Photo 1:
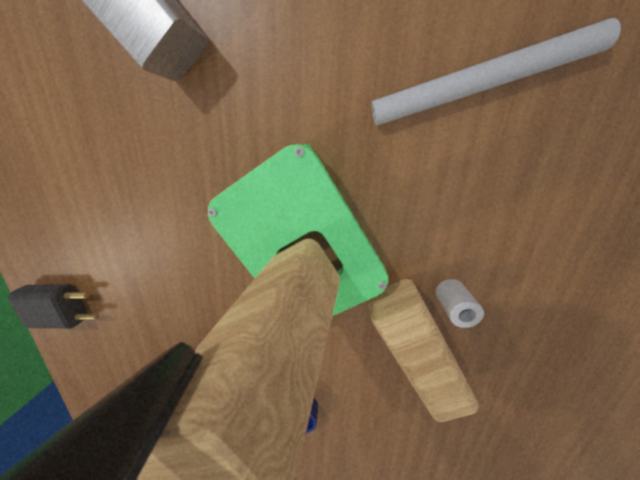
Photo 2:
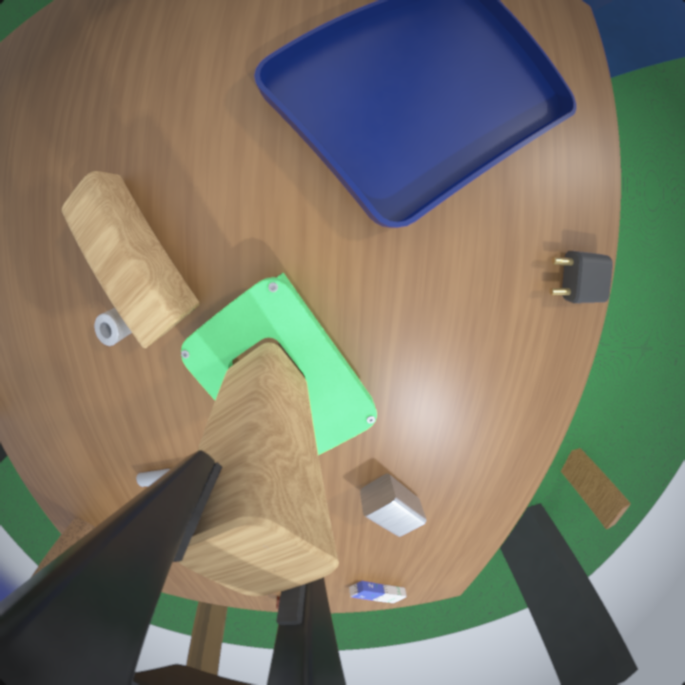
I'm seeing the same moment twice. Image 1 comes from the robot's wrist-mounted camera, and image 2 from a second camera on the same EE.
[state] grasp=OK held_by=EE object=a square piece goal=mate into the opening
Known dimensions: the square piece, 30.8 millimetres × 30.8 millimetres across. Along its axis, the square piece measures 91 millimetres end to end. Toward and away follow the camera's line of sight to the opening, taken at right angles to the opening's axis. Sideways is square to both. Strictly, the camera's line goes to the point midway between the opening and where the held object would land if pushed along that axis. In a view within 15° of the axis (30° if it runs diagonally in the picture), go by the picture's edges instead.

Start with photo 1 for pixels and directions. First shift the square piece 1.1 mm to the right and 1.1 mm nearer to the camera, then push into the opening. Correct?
No. Tilt the square piece's rear end 6.0° to the right and 2.0° nearer to the camera, pivoting on its tip. Then make that move, and push it straight in.

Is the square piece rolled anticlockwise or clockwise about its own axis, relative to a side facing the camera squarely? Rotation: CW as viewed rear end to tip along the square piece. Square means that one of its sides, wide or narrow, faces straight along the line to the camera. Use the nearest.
Clockwise
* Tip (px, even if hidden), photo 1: (305, 270)
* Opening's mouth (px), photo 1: (309, 262)
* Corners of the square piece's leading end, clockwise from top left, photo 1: (269, 260), (312, 237), (341, 281), (298, 300)
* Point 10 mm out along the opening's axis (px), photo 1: (307, 271)
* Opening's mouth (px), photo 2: (266, 374)
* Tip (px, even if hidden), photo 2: (266, 380)
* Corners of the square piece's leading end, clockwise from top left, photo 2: (223, 374), (271, 340), (308, 386), (262, 416)
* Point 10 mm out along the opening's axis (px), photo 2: (262, 384)
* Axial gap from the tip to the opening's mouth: 7.9 mm
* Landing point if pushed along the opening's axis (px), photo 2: (268, 373)
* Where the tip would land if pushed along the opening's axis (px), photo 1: (307, 263)
